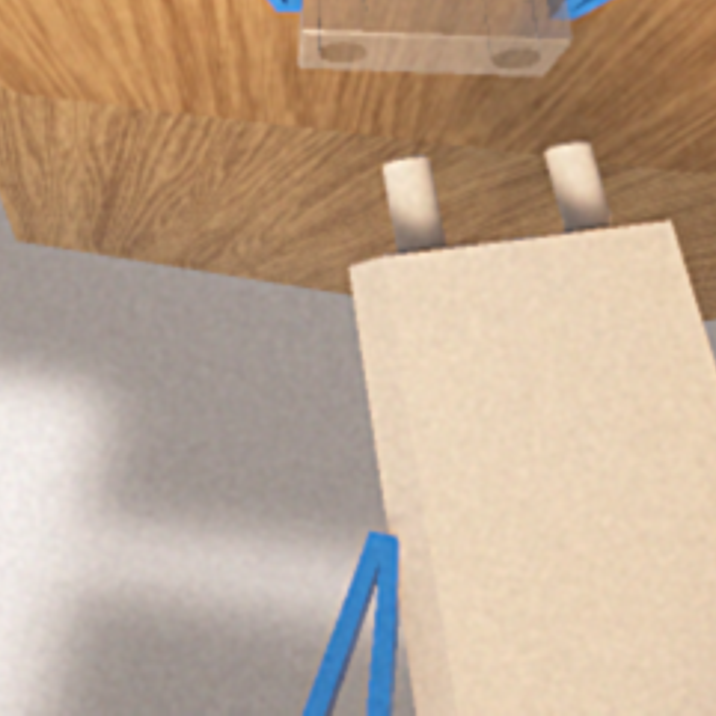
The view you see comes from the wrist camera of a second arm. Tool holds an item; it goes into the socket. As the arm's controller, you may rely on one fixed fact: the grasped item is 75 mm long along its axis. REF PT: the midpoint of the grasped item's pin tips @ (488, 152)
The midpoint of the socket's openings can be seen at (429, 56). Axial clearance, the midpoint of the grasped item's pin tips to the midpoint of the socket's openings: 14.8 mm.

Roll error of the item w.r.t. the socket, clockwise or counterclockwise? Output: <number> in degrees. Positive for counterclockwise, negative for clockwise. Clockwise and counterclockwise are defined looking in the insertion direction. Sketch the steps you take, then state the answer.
Across its tip, its midline runs from (384, 161) to (585, 143)
Matched to the socket, that would run from (378, 165) to (595, 138)
So it's rolled about 11° clockwise
Final answer: -11
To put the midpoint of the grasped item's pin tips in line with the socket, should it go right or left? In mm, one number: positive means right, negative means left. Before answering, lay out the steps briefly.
Tip at (488, 152), socket at (429, 56)
Gap along the axis ≈ 14.8 mm
Pushed straight in, it lands at (479, 66)
Its miss has a component of 48.6 px right
Scale that way ≈ 6.18 px/mm
Offset = 48.6 / 6.18 = 7.9 mm
Final answer: -7.9
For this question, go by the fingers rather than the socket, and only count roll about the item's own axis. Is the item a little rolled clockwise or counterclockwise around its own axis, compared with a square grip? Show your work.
Across its tip, its midline runs from (384, 161) to (585, 143)
Square in the fingers, that would run from (378, 170) to (604, 132)
So it's rolled about 26° clockwise
Final answer: Clockwise
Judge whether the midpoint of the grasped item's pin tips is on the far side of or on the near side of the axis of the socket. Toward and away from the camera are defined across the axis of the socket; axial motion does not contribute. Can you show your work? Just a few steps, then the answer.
Tip at (488, 152), socket at (429, 56)
Gap along the axis ≈ 14.8 mm
Pushed straight in, it lands at (479, 66)
Its miss has a component of 13.8 px to the far side
Scale that way ≈ 2.51 px/mm
Offset = 13.8 / 2.51 = 5.5 mm
Final answer: Far side
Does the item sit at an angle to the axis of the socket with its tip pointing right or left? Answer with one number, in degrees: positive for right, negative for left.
-7
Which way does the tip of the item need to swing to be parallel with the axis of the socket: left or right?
Right
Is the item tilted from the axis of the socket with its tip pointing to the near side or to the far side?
Near side
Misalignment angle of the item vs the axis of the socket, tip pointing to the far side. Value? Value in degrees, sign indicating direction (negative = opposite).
-9
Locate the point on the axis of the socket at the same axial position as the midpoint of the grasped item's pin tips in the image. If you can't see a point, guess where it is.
(436, 143)
